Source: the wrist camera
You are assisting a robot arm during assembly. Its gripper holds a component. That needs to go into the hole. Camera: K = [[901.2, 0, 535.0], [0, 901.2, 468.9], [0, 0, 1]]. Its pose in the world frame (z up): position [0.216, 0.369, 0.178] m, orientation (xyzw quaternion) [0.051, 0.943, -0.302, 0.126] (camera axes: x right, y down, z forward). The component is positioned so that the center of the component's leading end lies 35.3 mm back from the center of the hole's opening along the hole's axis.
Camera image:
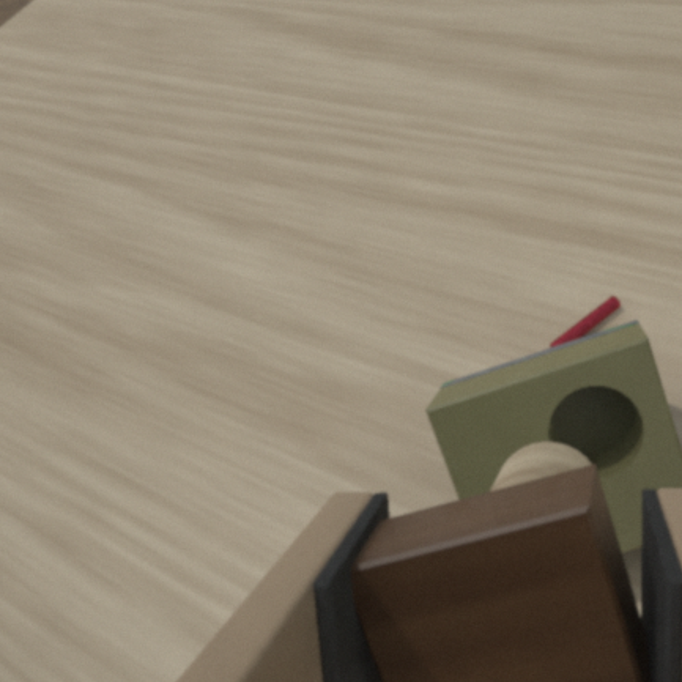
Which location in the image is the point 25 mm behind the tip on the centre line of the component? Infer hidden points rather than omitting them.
[534, 543]

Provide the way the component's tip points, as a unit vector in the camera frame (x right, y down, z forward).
[0.10, -0.27, 0.96]

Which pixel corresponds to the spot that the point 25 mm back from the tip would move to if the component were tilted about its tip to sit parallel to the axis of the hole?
[546, 542]

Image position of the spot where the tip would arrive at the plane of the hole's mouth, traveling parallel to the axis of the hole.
[552, 439]

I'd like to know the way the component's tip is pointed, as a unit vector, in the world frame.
[0.05, -0.78, -0.63]

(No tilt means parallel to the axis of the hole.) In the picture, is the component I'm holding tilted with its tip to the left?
No

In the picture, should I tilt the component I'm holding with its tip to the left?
Yes

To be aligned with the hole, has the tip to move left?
No

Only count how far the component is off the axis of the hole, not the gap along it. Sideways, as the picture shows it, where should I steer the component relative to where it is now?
Further right

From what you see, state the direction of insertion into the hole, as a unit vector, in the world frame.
[0.12, -0.78, -0.61]

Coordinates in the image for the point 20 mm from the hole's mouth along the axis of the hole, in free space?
[599, 458]

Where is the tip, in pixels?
[549, 490]

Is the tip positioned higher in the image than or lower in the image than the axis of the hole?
Lower

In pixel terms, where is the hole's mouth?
[595, 432]

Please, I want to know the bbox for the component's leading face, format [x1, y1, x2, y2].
[509, 451, 589, 528]

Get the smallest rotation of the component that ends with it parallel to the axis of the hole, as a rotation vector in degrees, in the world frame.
[-1, -3, 3]

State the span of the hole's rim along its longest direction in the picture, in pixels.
96

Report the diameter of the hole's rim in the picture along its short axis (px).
92
